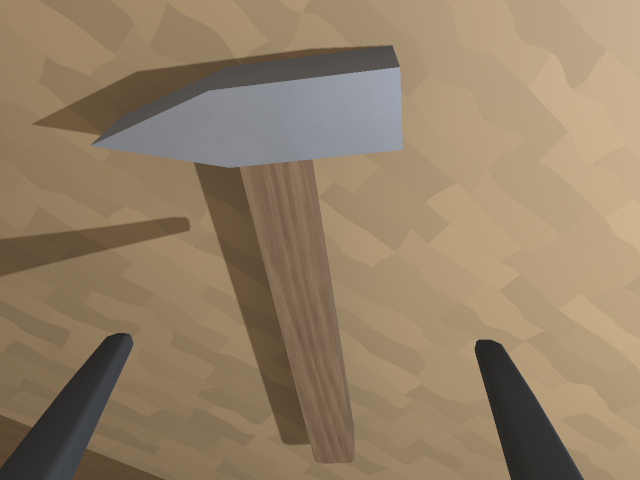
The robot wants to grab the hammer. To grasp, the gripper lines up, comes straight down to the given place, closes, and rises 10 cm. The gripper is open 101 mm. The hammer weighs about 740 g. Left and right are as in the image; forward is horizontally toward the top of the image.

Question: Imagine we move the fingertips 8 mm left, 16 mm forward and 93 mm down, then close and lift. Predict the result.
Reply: It's held firmly, and lifts cleanly.

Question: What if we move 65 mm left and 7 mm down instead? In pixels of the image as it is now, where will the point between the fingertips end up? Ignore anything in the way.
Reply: [93, 319]

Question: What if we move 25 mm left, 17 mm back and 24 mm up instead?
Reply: [204, 447]

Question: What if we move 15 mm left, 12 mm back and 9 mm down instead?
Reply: [256, 344]

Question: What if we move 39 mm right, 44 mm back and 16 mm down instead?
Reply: [410, 393]
